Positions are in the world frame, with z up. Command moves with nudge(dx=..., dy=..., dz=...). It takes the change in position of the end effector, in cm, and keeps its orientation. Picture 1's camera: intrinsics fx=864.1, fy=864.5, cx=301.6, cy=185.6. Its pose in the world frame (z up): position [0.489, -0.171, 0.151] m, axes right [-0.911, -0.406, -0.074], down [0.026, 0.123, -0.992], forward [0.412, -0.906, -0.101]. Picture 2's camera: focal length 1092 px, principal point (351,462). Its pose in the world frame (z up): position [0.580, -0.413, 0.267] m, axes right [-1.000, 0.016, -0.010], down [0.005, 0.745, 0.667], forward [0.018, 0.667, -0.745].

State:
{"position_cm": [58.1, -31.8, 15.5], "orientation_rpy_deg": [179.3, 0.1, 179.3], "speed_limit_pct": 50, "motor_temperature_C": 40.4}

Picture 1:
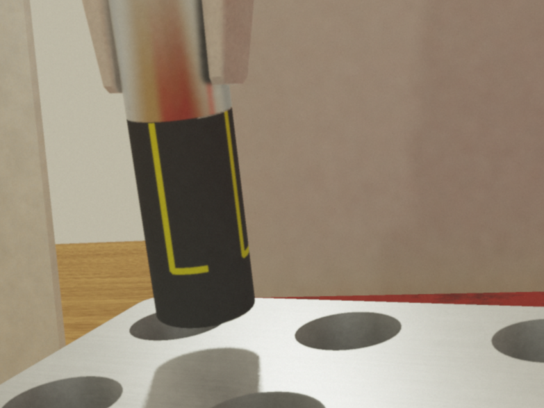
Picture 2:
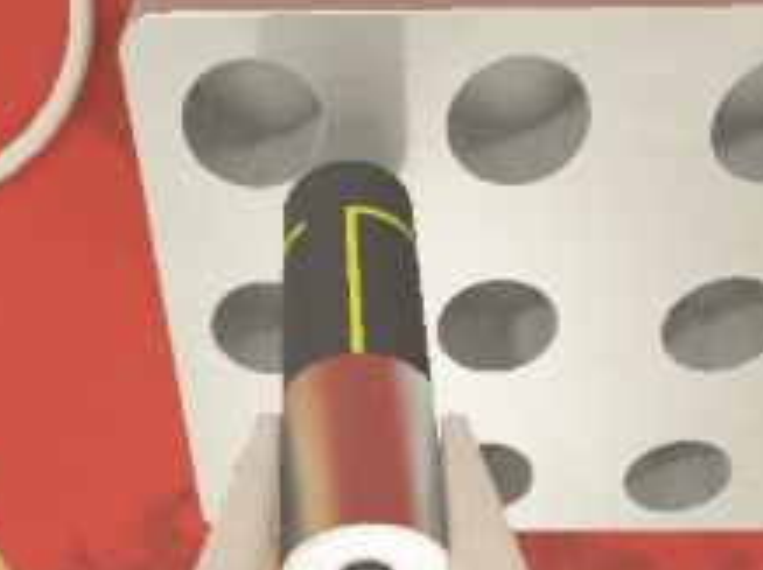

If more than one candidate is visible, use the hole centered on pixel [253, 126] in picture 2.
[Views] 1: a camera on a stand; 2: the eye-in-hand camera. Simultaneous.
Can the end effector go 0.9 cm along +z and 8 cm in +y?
nudge(dx=0.0, dy=8.0, dz=0.9)
